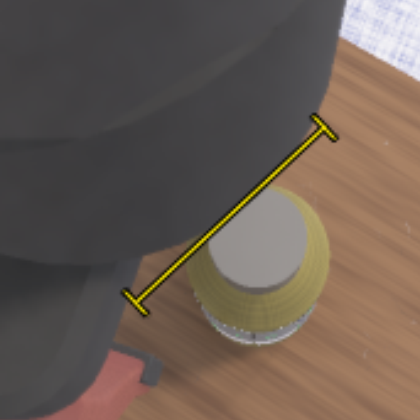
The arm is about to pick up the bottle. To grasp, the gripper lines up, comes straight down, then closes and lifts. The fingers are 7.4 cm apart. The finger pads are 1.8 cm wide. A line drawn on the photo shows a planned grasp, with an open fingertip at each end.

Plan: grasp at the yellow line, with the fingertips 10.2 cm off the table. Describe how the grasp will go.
It's held firmly, and lifts cleanly.
